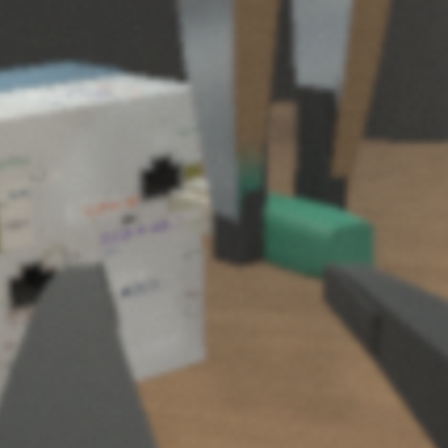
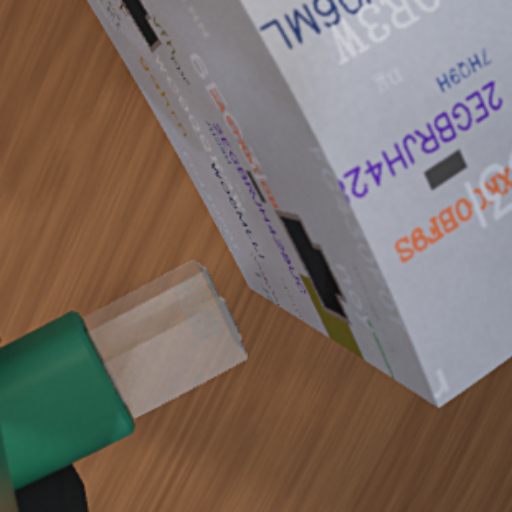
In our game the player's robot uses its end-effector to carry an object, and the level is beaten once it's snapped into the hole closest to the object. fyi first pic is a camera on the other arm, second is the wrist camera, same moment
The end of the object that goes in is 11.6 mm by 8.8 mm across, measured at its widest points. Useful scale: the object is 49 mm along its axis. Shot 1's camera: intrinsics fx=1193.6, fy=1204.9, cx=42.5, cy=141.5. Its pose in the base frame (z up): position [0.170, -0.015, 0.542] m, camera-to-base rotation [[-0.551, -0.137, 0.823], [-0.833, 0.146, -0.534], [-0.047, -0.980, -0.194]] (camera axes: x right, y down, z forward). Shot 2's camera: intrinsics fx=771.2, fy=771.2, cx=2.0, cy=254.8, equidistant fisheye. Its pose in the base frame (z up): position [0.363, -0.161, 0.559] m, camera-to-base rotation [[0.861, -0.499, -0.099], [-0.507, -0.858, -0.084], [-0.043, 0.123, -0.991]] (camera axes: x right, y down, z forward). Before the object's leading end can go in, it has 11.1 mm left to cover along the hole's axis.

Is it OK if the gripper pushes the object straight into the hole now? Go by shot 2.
Not yet. Roll the object 2 degrees anticlockwise, as seen from its tail end. Shift the object 0.13 cm toward the bottom of the picture and 0.31 cm toward the viewer. Then slide it straight in.
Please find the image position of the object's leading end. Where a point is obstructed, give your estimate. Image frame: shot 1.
(191, 204)
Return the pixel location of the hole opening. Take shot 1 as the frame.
(161, 181)
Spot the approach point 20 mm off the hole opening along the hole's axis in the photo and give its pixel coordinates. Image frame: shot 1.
(219, 196)
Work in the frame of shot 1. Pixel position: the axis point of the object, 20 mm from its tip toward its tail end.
(250, 222)
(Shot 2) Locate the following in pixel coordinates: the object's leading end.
(221, 307)
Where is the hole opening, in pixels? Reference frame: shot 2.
(313, 265)
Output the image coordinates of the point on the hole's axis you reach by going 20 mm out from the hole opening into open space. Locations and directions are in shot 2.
(160, 356)
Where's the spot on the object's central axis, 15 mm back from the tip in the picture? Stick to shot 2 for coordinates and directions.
(106, 368)
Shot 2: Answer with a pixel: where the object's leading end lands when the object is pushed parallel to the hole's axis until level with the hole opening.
(302, 259)
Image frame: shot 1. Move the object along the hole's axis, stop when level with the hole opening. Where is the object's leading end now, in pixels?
(160, 195)
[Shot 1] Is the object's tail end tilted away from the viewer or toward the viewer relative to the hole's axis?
toward
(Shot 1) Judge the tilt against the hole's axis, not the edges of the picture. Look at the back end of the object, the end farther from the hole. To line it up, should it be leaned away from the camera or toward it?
Away
